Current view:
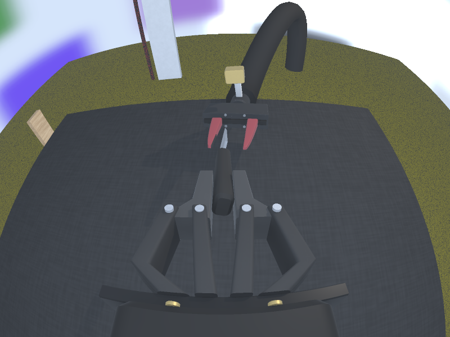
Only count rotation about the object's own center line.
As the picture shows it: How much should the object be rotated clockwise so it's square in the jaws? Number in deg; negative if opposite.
-13
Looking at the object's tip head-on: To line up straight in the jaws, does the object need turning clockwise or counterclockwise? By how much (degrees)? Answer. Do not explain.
13 degrees clockwise
